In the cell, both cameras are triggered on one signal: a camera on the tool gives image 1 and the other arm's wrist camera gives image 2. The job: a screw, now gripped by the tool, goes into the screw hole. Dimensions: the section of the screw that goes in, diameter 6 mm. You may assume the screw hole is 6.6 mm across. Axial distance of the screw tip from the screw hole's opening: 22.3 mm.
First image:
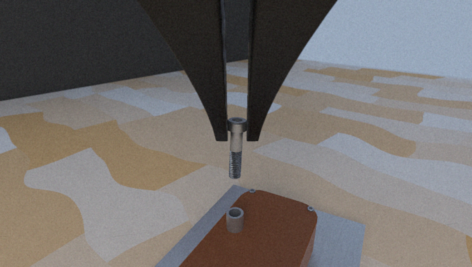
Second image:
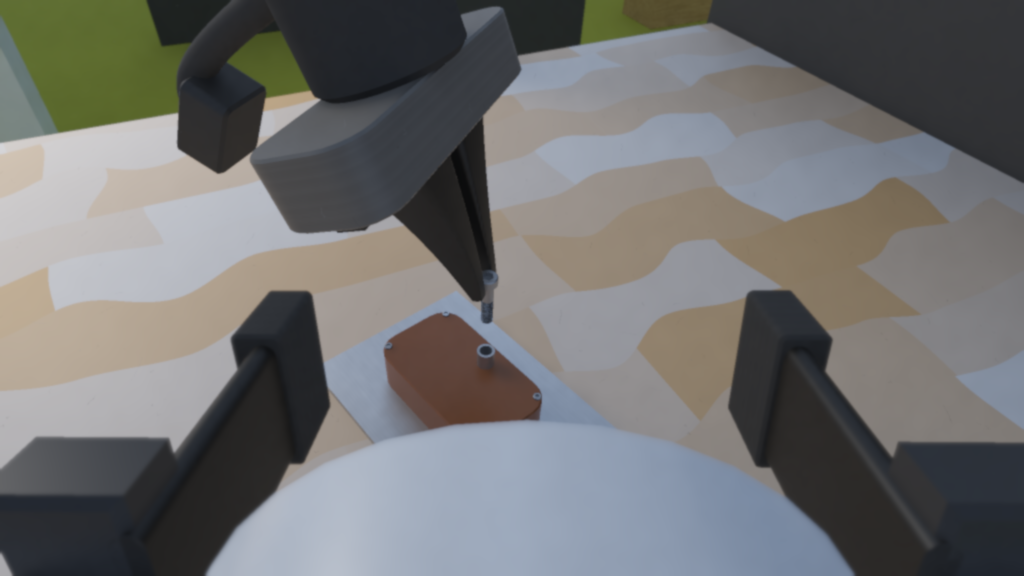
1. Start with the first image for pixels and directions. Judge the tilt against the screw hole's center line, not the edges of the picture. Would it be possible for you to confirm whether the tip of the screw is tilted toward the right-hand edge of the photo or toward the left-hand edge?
It is tilted toward the left-hand edge.
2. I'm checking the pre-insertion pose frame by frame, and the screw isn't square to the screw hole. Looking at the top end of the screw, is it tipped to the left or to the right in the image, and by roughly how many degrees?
To the right, about 3°
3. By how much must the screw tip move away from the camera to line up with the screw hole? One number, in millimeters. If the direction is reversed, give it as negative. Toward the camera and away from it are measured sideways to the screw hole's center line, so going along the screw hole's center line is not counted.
0.0
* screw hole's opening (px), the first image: (234, 212)
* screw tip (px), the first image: (234, 176)
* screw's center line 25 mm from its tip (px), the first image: (237, 128)
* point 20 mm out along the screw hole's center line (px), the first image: (234, 180)
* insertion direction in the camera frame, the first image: [0.00, 0.92, 0.40]
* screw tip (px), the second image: (486, 319)
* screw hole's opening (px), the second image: (485, 350)
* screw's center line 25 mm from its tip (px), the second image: (488, 283)
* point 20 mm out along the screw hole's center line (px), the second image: (486, 323)
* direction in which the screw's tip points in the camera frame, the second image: [-0.05, 0.71, 0.71]
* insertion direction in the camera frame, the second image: [-0.04, 0.74, 0.67]
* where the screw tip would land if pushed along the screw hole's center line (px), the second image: (485, 350)
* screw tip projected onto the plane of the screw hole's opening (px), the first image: (234, 212)
